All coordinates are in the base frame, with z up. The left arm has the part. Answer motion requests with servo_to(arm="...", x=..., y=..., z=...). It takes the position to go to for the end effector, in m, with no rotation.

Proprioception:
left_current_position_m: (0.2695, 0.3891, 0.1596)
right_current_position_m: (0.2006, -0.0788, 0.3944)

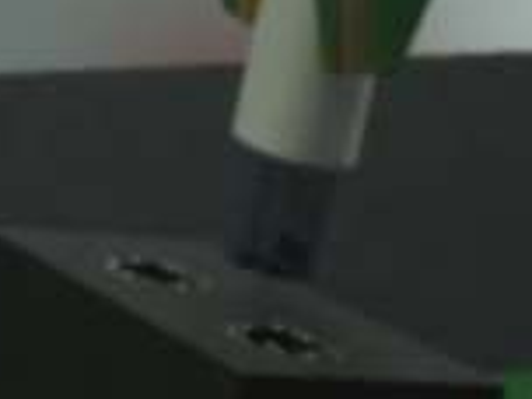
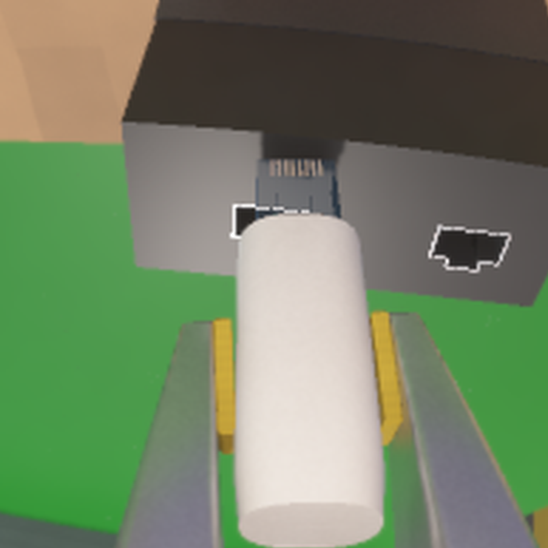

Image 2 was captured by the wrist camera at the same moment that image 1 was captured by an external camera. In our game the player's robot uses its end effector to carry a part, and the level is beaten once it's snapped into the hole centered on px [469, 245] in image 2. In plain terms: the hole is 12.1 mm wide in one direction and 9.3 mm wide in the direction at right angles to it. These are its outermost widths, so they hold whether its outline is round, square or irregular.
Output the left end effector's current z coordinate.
0.1596
